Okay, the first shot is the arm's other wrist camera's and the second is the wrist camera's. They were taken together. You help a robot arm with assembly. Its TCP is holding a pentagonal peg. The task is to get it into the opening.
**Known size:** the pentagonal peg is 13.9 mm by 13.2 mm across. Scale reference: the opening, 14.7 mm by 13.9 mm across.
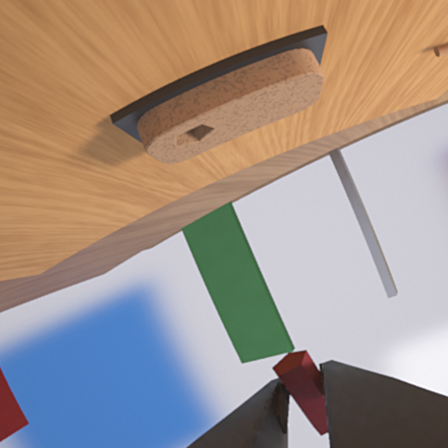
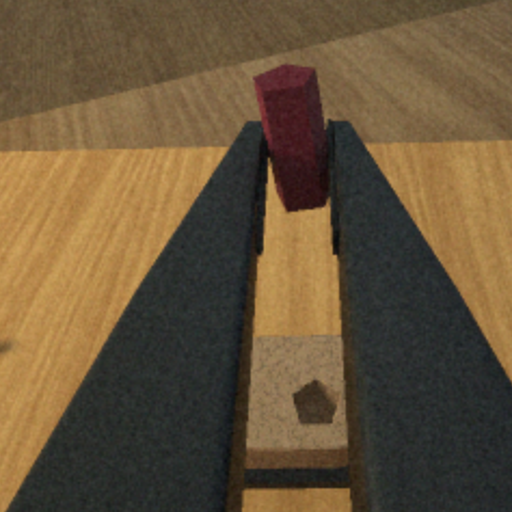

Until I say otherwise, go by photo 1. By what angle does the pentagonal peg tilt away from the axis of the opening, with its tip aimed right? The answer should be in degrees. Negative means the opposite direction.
-7

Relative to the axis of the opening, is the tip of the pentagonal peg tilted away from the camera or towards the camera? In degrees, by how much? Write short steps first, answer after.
If it were straight, the pentagonal peg would be seen about 109° from end-on
It's seen about 115° from end-on
Its tail end leans 115 - 109 = 6° away from the camera, so its tip points towards the camera
Answer: towards, 6 deg
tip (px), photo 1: (289, 361)
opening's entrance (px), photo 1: (193, 135)
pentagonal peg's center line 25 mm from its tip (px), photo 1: (322, 412)
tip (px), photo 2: (305, 194)
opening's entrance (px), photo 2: (316, 402)
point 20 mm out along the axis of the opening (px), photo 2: (314, 360)
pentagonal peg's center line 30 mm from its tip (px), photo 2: (283, 78)
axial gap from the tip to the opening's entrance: 83.4 mm
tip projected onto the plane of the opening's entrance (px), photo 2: (317, 406)
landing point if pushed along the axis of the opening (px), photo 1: (191, 135)
